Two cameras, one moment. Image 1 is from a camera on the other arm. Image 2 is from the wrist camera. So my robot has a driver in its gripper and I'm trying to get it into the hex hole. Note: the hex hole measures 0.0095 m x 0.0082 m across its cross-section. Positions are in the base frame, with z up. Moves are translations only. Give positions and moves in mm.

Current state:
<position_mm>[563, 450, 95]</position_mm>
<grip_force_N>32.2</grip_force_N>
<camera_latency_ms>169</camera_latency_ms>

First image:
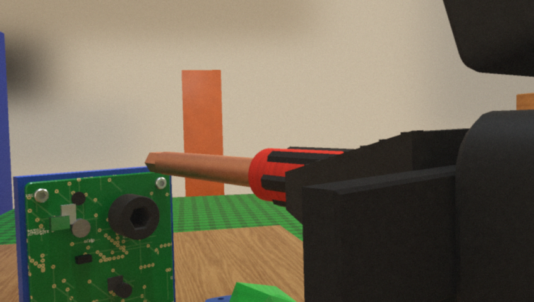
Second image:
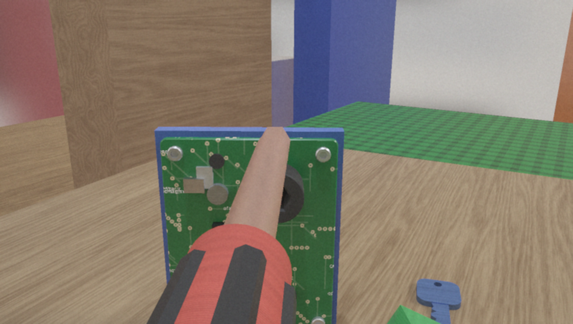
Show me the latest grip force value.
32.2 N
